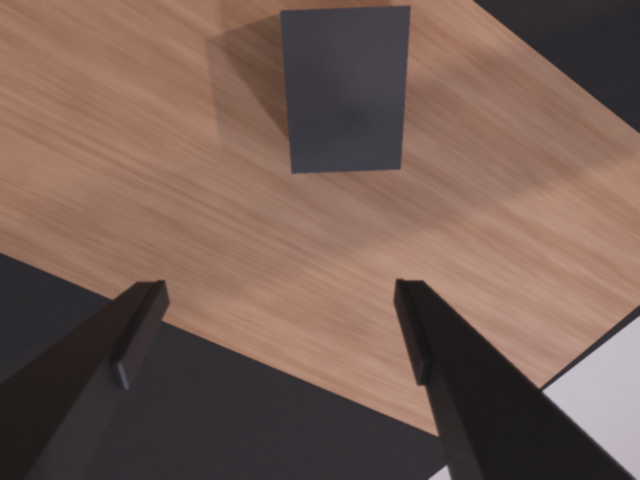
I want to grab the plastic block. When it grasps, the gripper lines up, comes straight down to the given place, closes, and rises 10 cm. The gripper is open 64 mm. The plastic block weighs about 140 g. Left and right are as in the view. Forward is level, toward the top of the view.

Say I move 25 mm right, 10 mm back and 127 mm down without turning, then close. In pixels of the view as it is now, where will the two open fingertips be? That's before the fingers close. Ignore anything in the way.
(284, 172) and (397, 172)

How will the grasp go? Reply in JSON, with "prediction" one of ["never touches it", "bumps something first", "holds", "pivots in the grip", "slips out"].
{"prediction": "never touches it"}
